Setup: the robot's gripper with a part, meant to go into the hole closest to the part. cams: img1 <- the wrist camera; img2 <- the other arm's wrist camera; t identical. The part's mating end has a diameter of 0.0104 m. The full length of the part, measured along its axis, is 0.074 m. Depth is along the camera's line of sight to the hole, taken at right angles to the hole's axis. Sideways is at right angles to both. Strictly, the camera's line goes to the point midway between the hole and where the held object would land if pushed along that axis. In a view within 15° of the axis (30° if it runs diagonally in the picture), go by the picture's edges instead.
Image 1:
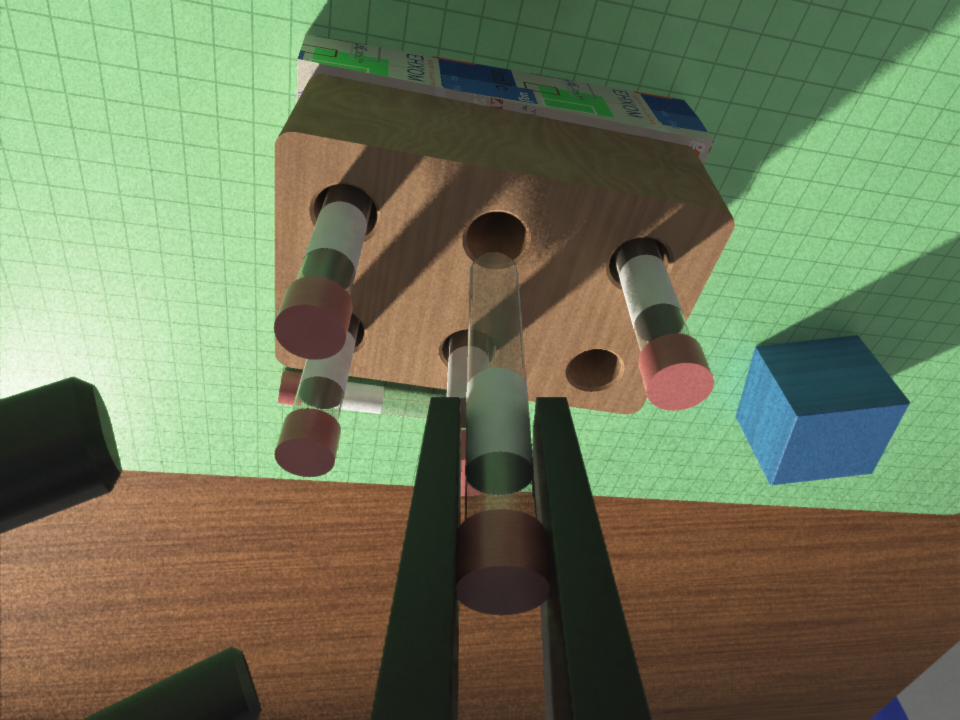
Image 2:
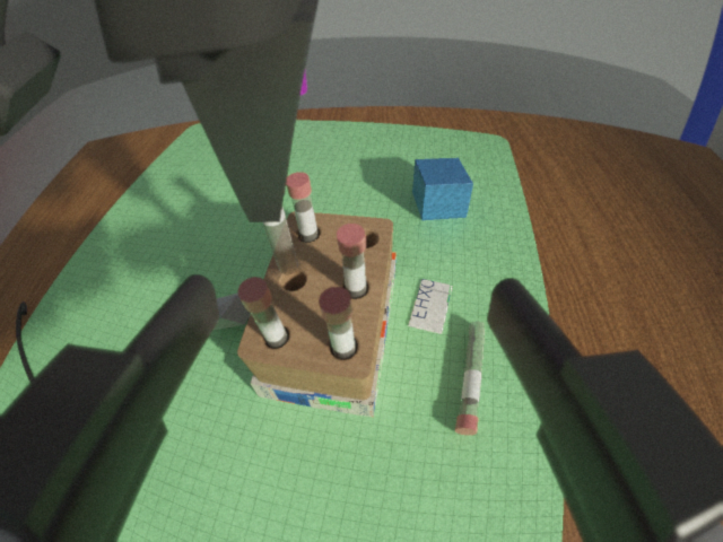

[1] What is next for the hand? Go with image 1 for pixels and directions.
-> It's lined up and straight, so guide it straight in.
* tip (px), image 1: (493, 270)
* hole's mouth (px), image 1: (496, 240)
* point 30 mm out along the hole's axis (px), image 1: (500, 322)
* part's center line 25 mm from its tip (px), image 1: (495, 346)
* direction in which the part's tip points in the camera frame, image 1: [0.00, -0.66, 0.75]
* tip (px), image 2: (288, 267)
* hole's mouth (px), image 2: (293, 279)
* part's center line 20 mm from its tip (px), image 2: (280, 242)
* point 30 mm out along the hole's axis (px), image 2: (281, 243)
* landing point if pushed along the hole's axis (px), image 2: (293, 281)
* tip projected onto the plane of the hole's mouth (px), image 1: (492, 240)
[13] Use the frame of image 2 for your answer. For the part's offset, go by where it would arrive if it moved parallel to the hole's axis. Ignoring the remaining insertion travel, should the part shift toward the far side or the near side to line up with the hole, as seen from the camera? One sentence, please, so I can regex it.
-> It should shift toward the far side.
